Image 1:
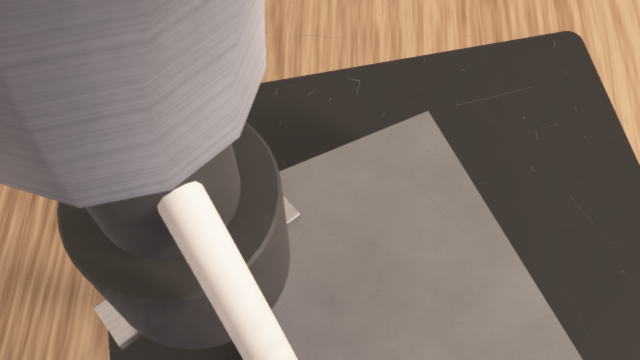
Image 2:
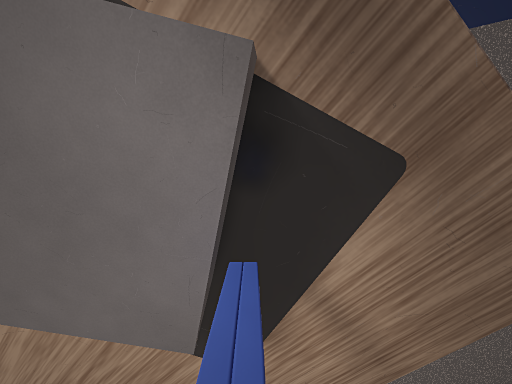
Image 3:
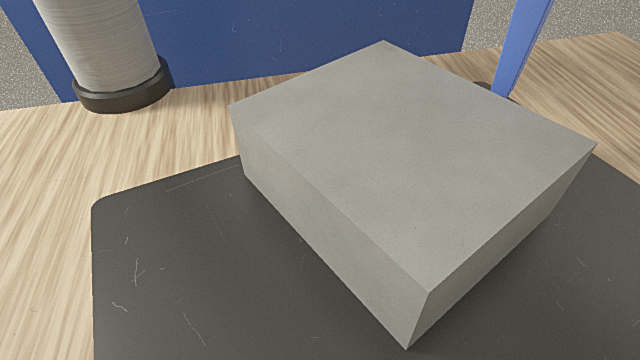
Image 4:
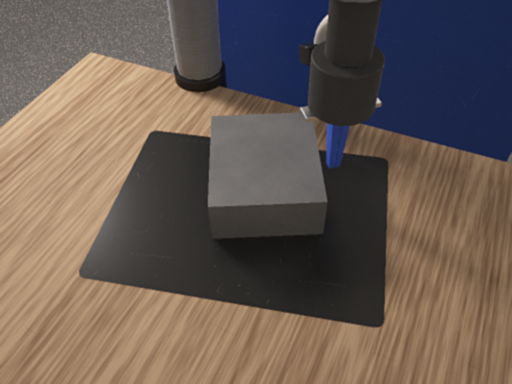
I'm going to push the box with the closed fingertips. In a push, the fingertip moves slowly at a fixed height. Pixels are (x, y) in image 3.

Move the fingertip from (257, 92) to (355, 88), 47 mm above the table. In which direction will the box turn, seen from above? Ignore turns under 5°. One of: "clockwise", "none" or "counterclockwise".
clockwise
